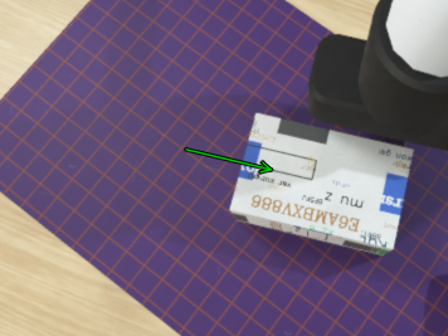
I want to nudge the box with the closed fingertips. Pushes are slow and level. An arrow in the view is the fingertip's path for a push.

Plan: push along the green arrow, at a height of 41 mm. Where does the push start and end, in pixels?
From (185, 149) to (270, 169)

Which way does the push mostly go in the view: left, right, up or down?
right

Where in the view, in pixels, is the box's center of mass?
(321, 186)

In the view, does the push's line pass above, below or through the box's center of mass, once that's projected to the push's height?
Through it

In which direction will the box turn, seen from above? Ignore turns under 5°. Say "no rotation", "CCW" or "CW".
no rotation
